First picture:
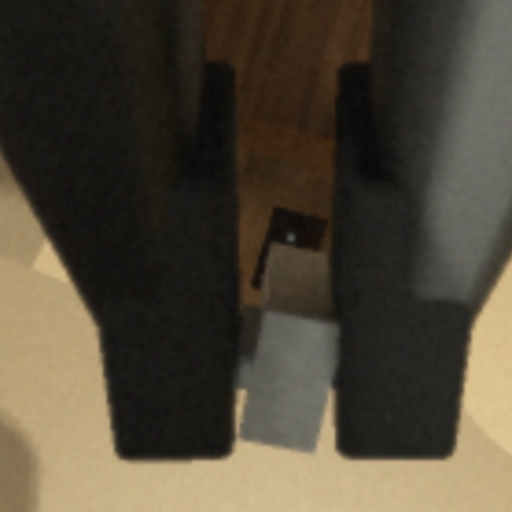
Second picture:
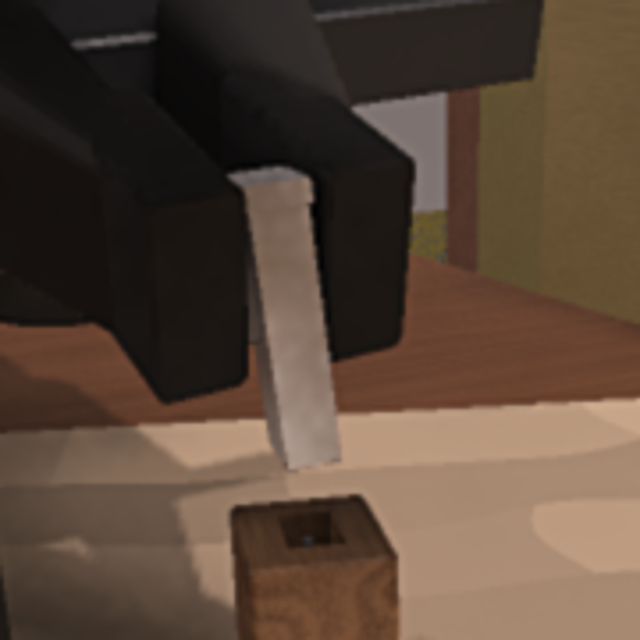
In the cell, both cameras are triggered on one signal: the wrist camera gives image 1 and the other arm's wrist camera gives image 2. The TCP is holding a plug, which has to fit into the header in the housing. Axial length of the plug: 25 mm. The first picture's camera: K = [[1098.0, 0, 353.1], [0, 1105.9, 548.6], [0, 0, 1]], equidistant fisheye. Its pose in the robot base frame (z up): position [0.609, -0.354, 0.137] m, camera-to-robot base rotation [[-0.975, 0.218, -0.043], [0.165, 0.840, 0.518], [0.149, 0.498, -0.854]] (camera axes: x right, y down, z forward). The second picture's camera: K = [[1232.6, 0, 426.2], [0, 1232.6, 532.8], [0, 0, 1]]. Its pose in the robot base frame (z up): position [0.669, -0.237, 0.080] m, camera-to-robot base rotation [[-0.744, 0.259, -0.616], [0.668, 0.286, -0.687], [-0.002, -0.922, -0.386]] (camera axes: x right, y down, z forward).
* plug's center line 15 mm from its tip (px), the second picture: [281, 293]
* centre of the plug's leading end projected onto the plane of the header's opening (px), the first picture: [281, 266]
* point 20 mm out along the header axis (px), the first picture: [312, 317]

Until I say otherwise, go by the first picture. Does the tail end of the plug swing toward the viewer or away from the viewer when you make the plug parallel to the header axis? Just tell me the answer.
away
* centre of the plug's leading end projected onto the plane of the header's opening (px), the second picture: [308, 535]
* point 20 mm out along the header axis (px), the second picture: [301, 322]

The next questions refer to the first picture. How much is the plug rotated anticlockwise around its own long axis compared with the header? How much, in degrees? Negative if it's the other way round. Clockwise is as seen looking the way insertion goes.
4.6
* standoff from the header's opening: 8.1 mm
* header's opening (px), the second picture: [309, 529]
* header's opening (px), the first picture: [288, 253]
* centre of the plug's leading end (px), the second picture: [305, 454]
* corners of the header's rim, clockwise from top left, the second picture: [275, 515], [330, 510], [346, 543], [287, 549]

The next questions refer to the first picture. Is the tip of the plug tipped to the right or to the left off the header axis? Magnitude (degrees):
4.4 degrees right

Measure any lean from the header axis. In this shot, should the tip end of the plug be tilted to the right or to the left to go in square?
It should be tilted to the left.

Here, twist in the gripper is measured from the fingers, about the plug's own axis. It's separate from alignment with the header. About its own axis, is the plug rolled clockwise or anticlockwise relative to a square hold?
clockwise
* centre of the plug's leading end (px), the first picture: [289, 290]
